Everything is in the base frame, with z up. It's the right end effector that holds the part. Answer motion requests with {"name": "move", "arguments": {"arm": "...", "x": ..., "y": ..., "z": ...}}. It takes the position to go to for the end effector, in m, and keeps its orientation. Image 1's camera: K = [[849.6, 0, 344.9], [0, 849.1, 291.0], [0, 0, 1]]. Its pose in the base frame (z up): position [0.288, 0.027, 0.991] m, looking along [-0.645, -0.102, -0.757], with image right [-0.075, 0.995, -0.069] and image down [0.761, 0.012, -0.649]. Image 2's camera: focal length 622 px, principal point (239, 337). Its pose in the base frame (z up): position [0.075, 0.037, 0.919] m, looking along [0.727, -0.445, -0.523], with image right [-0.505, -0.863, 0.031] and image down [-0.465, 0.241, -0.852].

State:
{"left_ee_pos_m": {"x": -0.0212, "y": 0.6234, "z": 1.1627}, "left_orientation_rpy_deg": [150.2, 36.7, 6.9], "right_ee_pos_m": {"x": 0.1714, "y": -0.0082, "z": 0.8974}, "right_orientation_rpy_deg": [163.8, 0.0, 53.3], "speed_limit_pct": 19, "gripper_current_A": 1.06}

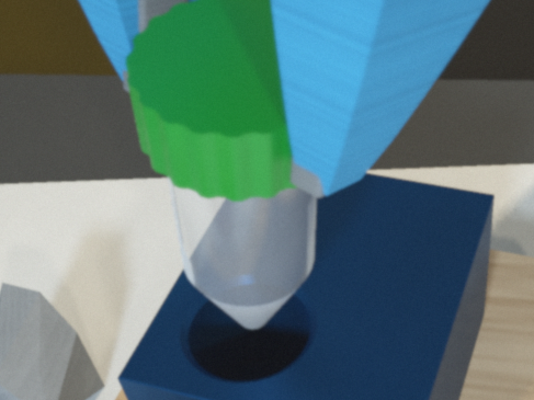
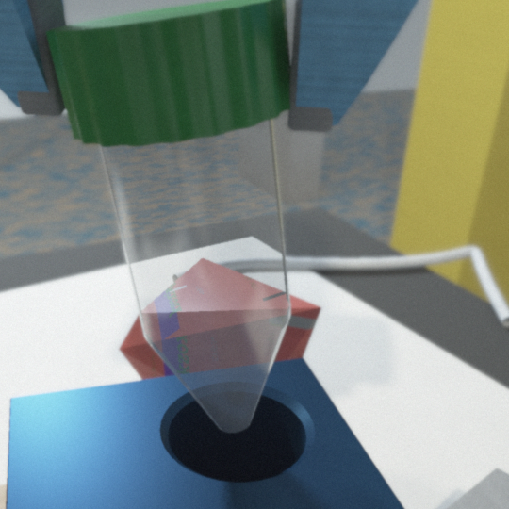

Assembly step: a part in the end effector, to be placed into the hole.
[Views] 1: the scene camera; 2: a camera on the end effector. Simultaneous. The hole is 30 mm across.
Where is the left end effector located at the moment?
{"x": -0.0212, "y": 0.6234, "z": 1.1627}
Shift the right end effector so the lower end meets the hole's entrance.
{"name": "move", "arguments": {"arm": "right", "x": 0.1722, "y": -0.0096, "z": 0.8949}}
